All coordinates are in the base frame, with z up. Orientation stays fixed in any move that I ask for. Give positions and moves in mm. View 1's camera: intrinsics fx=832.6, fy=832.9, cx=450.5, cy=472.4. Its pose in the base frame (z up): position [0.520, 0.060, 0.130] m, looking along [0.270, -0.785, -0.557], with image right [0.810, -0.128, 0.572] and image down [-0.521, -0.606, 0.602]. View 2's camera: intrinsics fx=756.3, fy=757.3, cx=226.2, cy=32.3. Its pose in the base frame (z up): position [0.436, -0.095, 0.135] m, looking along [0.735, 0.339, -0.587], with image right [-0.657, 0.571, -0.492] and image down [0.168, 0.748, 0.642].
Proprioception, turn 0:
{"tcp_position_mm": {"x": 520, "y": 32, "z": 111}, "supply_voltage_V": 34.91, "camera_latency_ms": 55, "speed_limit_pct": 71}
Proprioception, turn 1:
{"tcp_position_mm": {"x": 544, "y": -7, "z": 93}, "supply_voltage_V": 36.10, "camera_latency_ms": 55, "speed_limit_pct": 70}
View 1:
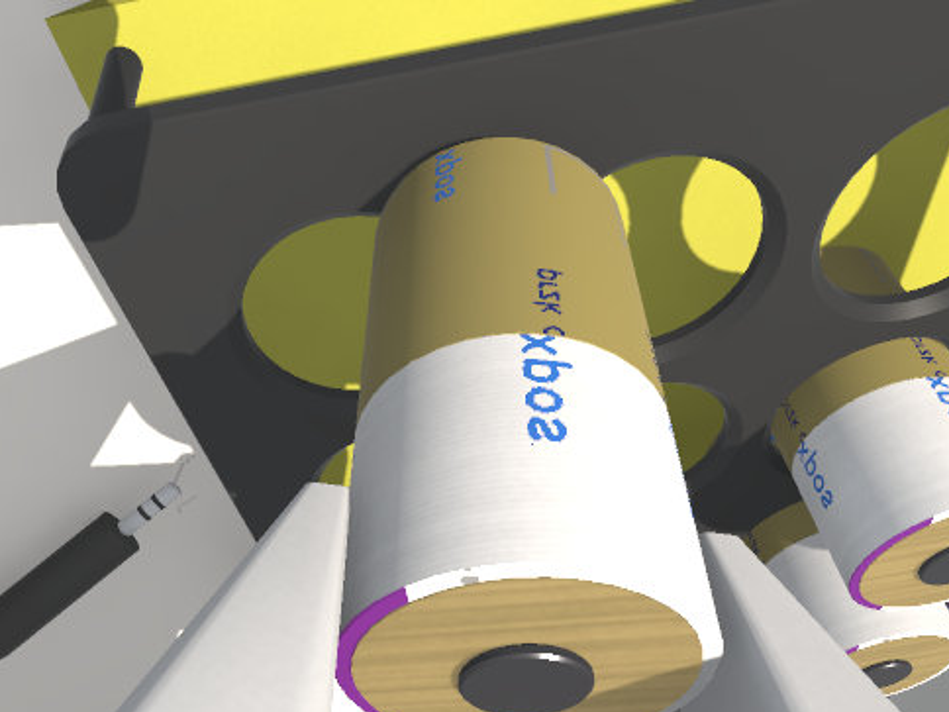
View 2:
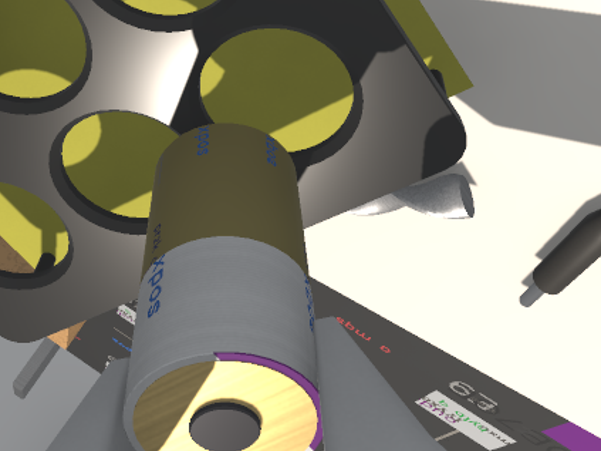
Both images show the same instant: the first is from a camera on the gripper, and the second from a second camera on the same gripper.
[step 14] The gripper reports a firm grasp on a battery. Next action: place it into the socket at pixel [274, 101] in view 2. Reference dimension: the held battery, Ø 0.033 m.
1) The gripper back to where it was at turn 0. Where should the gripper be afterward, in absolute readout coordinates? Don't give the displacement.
{"x": 520, "y": 32, "z": 111}
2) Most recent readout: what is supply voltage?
36.10 V
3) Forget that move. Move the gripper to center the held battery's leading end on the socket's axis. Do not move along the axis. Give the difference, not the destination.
{"x": -18, "y": -11, "z": -10}
